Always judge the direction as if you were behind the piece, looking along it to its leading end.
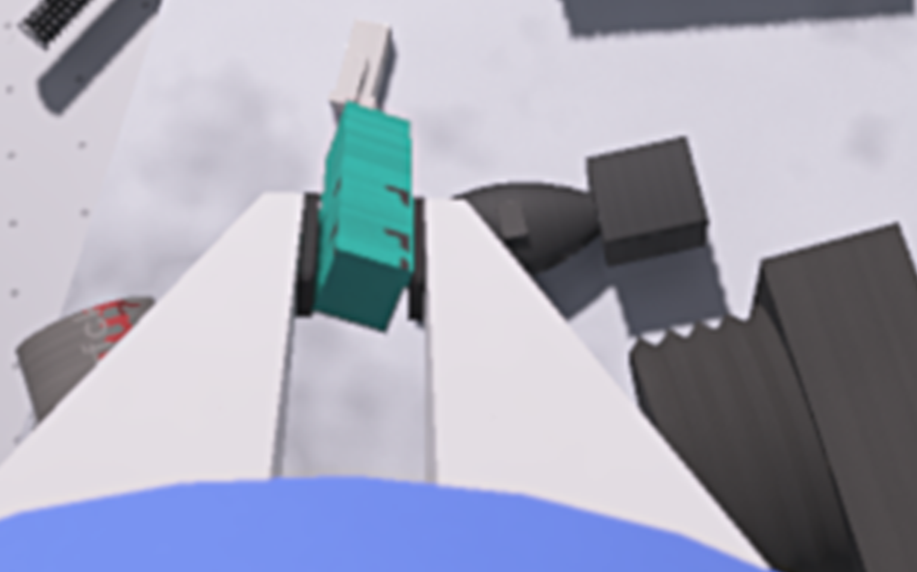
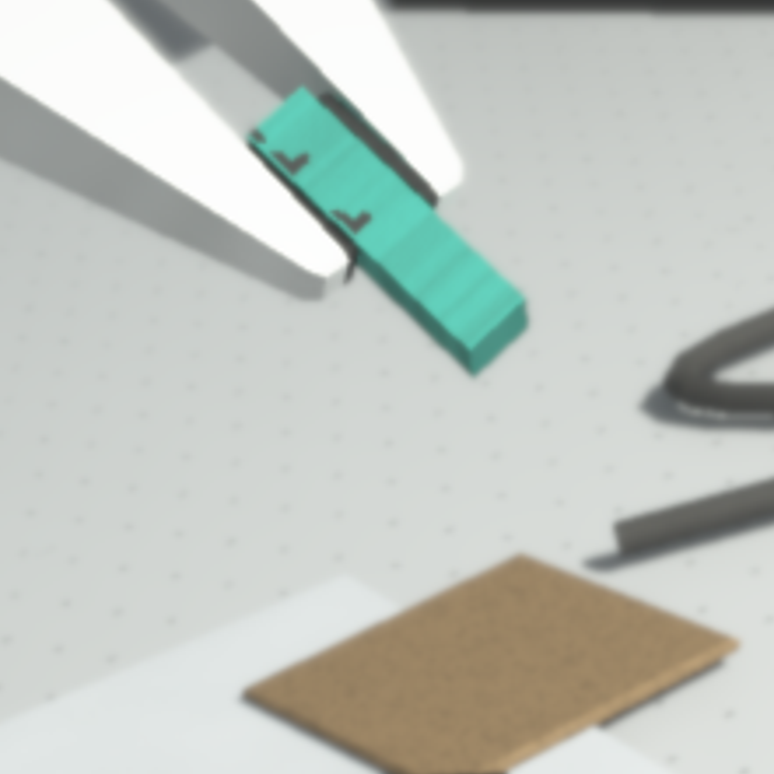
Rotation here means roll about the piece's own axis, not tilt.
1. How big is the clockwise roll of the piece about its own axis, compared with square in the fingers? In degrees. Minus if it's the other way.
17
